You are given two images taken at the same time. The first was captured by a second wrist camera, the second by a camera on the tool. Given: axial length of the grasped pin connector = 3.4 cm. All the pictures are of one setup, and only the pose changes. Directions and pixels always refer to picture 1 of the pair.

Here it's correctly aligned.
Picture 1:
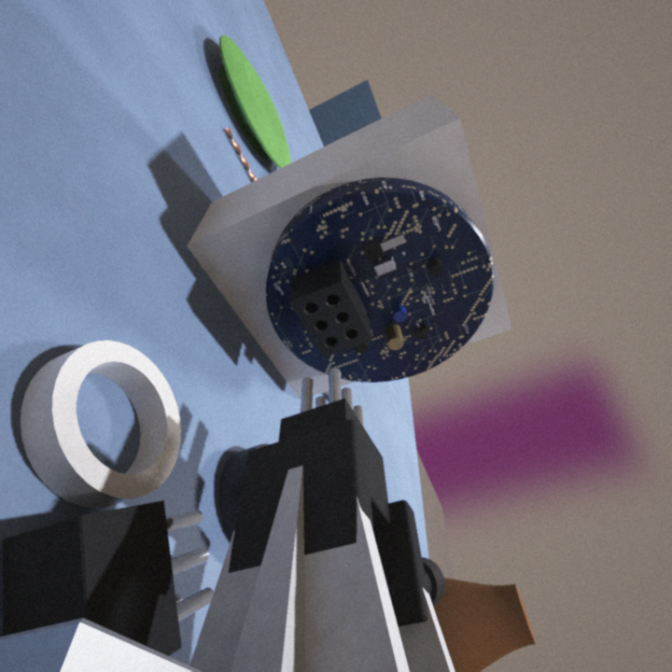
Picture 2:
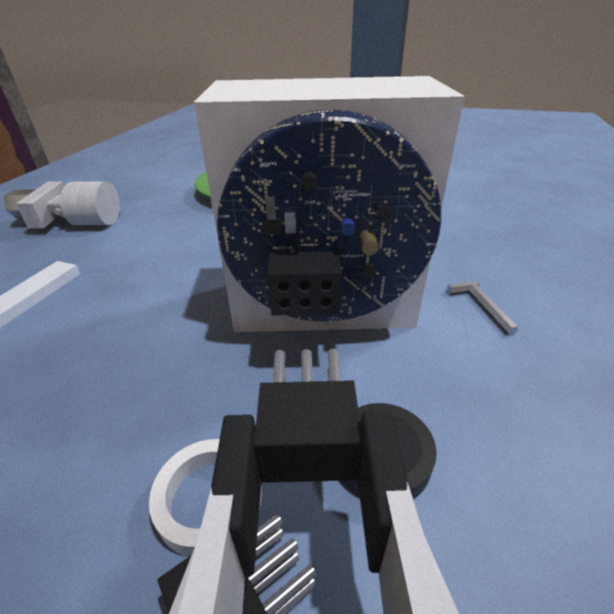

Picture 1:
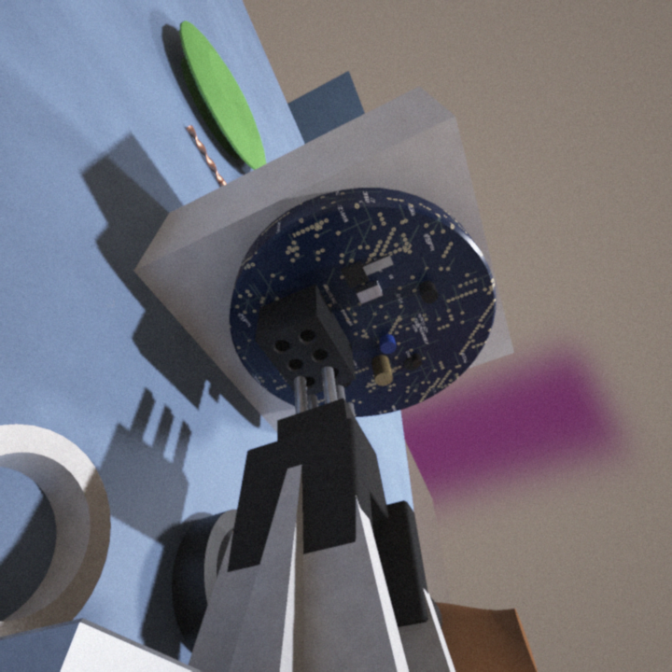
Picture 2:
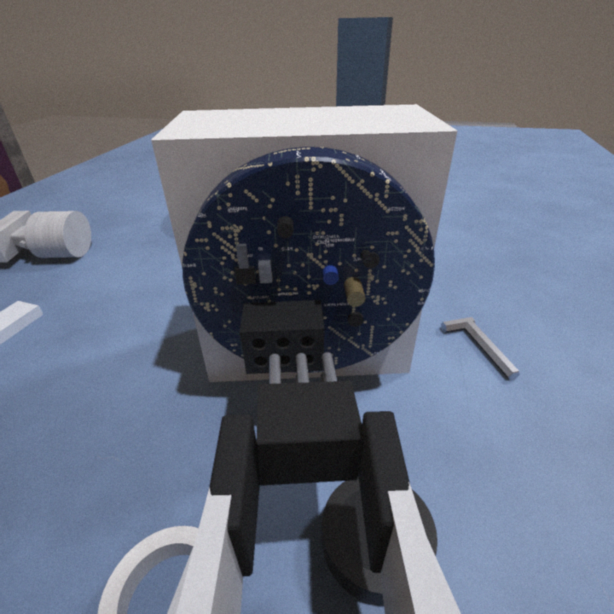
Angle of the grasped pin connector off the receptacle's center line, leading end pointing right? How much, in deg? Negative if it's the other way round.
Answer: -3
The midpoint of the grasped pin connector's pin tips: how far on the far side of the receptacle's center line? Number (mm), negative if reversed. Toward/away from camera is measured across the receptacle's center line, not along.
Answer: 3.8
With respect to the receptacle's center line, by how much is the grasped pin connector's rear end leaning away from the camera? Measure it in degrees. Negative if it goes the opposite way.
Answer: 1
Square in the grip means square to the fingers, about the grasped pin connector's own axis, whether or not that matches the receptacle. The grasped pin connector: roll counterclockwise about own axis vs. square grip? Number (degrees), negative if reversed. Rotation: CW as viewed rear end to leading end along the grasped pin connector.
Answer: -3
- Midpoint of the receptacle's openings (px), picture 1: [307, 360]
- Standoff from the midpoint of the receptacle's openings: 9.6 mm

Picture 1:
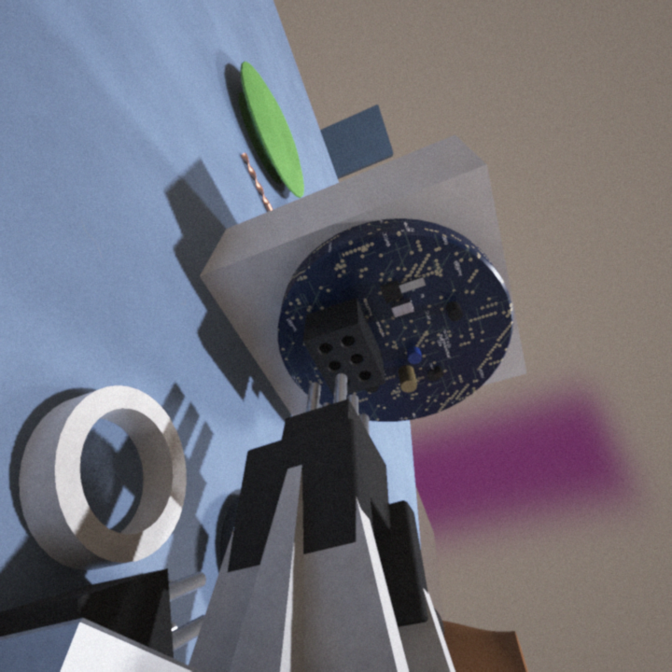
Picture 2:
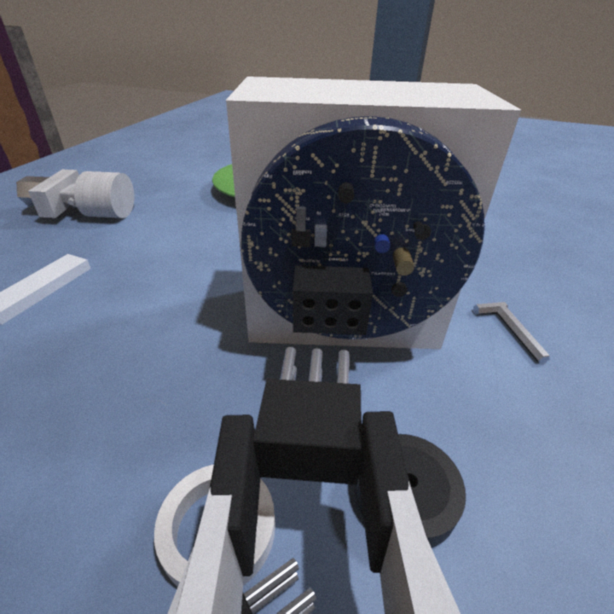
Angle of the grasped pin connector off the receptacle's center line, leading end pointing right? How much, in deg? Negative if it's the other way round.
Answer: 2
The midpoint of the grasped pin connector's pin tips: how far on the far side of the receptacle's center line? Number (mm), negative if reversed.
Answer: -4.4
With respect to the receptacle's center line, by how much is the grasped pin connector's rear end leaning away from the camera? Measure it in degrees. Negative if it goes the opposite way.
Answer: -3
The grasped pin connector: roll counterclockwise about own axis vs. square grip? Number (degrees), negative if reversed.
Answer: 0
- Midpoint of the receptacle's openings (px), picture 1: [345, 363]
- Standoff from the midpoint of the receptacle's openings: 22.9 mm

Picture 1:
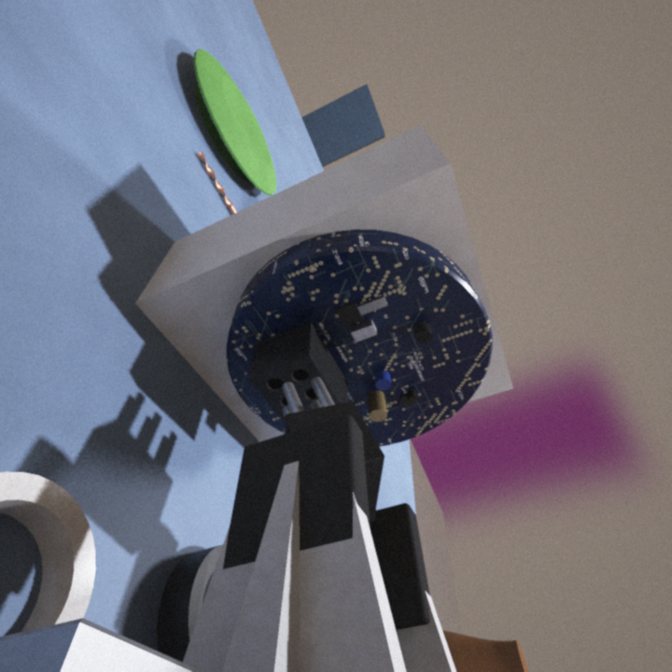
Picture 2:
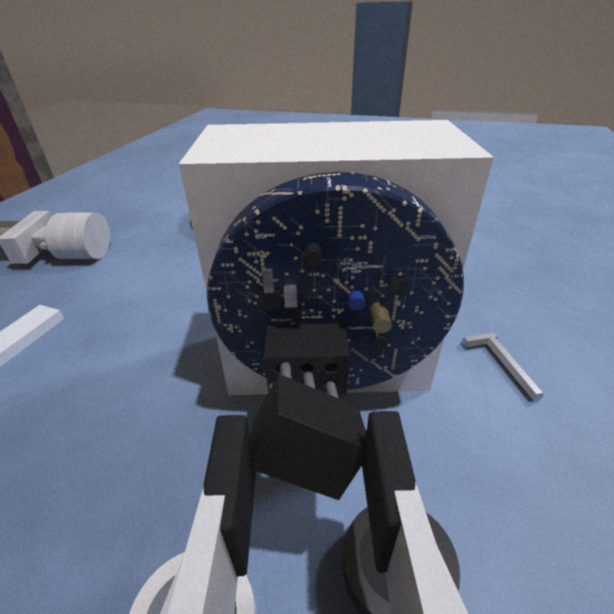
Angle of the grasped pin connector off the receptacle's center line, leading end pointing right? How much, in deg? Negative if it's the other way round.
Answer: -18
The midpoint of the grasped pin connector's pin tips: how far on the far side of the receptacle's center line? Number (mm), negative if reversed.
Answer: -2.1
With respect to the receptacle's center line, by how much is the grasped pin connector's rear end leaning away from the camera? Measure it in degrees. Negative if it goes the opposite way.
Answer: -7
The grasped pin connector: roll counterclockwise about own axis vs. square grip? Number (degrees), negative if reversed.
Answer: -28
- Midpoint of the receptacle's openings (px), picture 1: [300, 398]
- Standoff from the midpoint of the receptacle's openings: 5.1 mm

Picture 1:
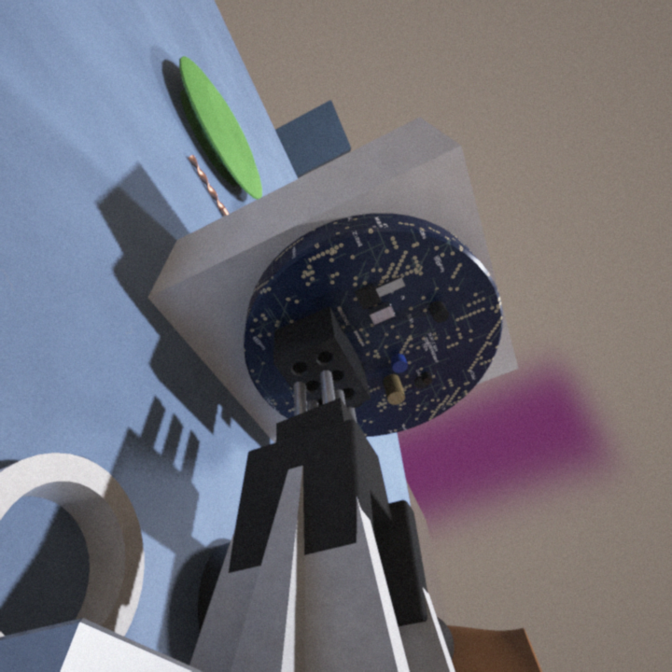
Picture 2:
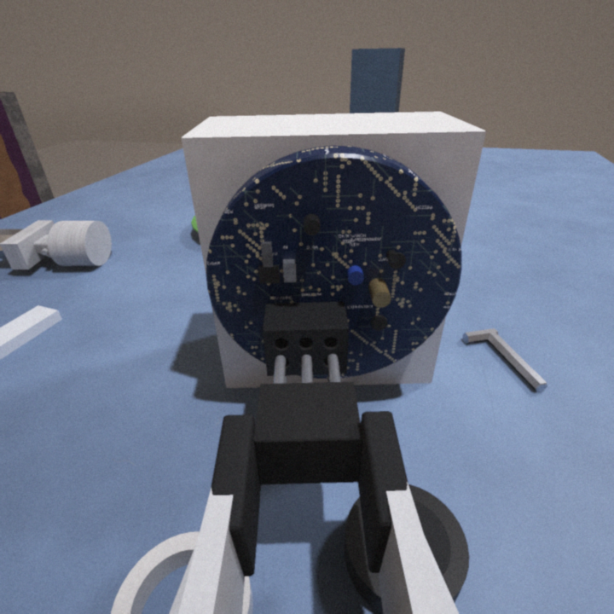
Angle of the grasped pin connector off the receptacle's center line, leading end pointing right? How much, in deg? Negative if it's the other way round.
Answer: 0
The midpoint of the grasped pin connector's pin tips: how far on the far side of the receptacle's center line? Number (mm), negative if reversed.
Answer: 0.1
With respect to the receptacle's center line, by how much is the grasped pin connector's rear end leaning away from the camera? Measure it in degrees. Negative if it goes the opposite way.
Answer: 0
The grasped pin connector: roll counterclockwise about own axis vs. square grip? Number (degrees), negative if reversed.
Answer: 0
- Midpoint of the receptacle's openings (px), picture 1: [324, 381]
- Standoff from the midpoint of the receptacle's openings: 6.9 mm
